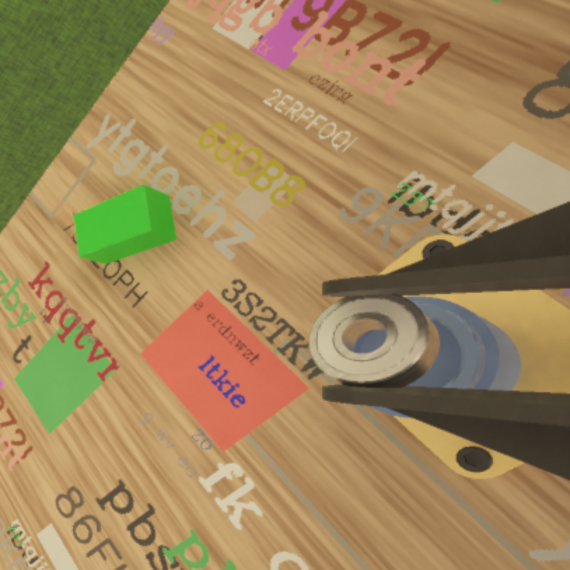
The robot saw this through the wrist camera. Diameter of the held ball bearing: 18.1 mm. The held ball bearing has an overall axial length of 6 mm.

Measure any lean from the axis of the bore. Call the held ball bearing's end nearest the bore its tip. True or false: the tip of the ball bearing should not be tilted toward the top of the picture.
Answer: False
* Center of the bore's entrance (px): [403, 355]
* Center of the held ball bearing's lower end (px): [376, 346]
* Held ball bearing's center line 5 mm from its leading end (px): [366, 337]
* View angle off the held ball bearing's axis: 25°
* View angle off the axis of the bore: 12°
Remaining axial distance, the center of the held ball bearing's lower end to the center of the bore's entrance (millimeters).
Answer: Unclear when looking along the axis: about 25 to 43 mm. A look from the side would settle it.
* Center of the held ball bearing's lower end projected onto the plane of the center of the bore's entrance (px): [413, 355]
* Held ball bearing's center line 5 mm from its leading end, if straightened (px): [368, 344]
